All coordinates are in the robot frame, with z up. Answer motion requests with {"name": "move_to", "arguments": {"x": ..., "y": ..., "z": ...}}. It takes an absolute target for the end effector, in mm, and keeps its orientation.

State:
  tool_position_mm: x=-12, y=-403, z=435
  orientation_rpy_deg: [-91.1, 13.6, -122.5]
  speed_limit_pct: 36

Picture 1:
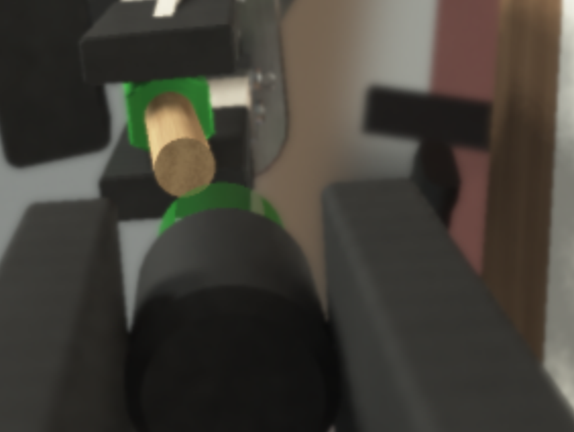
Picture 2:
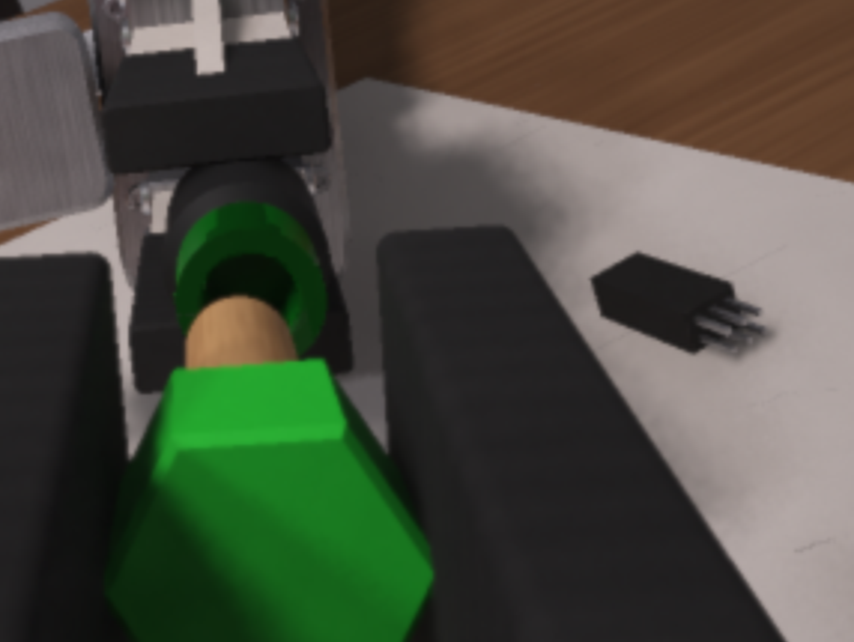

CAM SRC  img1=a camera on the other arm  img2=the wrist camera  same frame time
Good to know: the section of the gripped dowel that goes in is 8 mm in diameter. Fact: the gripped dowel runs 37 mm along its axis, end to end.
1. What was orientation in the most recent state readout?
[-91.1, 13.6, -122.5]
